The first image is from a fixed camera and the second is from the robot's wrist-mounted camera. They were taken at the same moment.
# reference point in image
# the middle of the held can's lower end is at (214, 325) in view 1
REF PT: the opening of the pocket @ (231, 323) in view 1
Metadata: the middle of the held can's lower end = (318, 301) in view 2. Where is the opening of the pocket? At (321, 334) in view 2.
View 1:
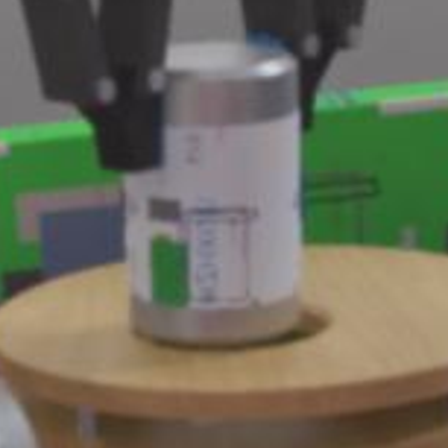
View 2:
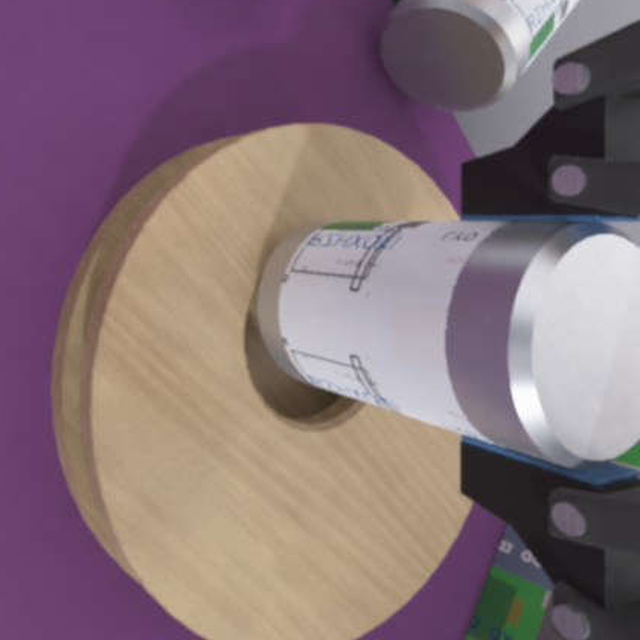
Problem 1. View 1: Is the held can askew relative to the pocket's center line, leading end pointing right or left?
Left

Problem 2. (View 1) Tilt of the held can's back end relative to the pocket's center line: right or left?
Right

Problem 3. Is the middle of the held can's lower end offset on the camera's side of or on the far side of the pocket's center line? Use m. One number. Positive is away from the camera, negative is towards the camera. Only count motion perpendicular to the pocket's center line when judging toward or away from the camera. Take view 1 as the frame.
-0.007

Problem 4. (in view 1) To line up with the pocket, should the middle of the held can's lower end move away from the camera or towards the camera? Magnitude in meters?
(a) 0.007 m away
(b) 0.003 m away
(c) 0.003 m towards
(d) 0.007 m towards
a
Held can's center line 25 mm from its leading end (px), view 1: (212, 216)
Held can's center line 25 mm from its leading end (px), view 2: (407, 315)
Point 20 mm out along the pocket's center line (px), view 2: (390, 347)
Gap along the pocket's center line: 0.002 m
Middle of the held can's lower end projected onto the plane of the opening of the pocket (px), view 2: (313, 300)
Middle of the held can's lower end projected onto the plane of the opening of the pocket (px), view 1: (214, 333)

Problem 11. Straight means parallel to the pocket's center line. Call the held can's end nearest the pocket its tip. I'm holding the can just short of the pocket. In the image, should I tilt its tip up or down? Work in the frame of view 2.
Down

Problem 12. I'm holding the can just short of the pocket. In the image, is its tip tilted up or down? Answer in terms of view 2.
Up
